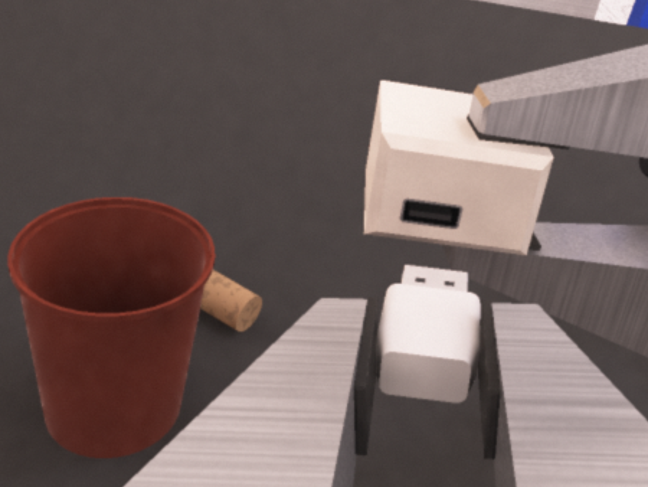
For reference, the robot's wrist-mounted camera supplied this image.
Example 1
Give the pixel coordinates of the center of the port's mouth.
(431, 213)

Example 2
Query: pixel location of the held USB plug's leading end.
(434, 278)

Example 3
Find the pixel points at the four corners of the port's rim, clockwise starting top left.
(405, 200), (460, 207), (456, 227), (401, 220)

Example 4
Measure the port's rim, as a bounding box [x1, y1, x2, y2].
[401, 200, 460, 227]

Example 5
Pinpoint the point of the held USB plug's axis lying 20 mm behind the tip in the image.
(429, 333)

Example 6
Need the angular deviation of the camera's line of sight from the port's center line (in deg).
28.3

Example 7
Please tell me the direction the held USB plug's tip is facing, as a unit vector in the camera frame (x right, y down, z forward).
[0.06, -0.33, 0.94]

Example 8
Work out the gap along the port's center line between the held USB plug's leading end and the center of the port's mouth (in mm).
28.9

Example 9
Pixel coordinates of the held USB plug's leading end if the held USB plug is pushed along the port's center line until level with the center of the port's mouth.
(426, 208)

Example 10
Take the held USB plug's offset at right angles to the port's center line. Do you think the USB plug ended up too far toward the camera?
Yes

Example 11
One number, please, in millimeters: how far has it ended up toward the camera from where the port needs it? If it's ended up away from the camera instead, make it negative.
+1.6 mm

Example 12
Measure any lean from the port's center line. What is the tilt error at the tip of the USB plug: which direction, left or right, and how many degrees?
Right, 5.9°

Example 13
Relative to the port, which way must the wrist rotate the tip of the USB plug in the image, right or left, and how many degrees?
Left, 5.9 degrees

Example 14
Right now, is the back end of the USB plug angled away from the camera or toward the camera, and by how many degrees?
Toward the camera, 7.0 degrees

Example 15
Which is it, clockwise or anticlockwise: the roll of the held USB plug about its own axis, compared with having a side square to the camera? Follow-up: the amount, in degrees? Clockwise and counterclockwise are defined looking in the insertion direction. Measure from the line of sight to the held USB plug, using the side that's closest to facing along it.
1.0 degrees clockwise

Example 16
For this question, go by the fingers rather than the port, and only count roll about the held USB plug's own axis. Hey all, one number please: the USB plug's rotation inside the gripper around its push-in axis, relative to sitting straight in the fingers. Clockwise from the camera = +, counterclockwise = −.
4.8°

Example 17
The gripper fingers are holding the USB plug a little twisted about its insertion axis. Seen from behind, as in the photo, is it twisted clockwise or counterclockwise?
Clockwise

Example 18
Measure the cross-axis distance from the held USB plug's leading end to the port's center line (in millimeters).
1.9
